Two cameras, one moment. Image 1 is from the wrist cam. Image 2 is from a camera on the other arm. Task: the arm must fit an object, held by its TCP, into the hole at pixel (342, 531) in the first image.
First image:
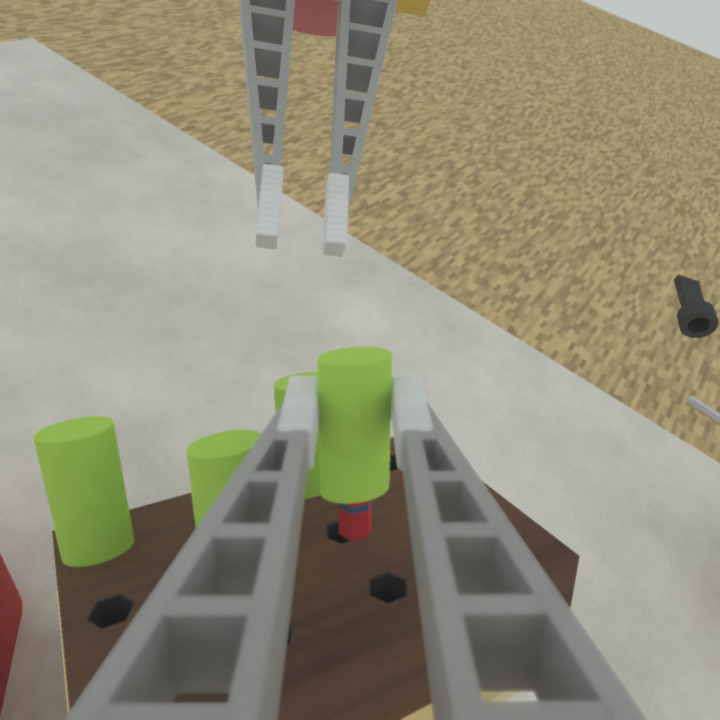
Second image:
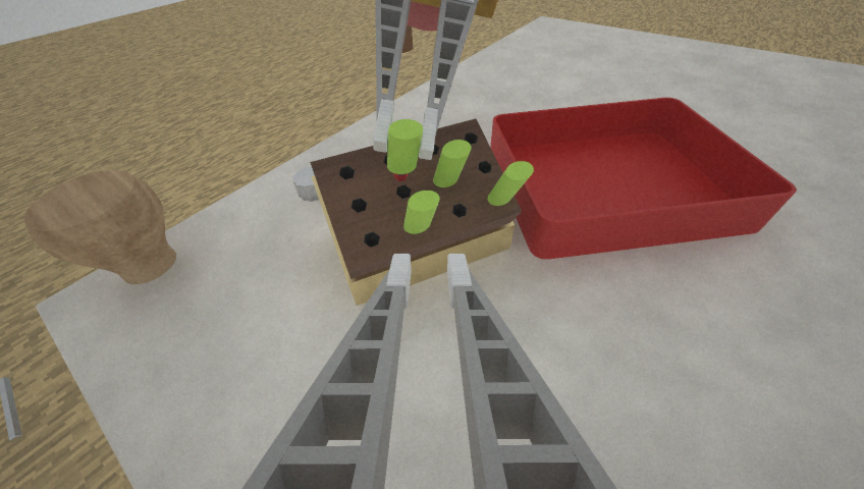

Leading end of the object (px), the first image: (355, 531)
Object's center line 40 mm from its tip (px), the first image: (355, 394)
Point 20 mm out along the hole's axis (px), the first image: (342, 469)
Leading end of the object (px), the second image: (400, 175)
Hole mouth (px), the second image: (403, 191)
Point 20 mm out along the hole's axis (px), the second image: (405, 177)
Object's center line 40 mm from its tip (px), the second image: (404, 140)
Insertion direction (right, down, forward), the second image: [-0.14, 0.30, 0.94]
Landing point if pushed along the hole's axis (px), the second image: (400, 180)
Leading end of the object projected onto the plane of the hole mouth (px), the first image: (355, 549)

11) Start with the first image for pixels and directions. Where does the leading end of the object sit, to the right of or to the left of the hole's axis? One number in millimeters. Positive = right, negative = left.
3.4

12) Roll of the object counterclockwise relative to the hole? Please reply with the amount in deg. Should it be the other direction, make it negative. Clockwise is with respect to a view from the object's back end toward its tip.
-11

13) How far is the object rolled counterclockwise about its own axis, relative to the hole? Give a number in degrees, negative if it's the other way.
-11

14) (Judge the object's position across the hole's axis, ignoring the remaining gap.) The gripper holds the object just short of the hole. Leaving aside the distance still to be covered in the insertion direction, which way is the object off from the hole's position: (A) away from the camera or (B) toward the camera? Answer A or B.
B

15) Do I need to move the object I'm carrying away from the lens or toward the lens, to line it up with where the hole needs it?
I need to move it away from the lens.

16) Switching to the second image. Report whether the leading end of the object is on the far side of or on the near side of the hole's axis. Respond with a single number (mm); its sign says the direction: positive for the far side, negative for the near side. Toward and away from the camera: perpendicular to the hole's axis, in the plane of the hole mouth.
7.9

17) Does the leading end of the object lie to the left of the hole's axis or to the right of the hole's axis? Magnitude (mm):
Left, 3.3 mm

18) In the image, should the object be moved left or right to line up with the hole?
Right
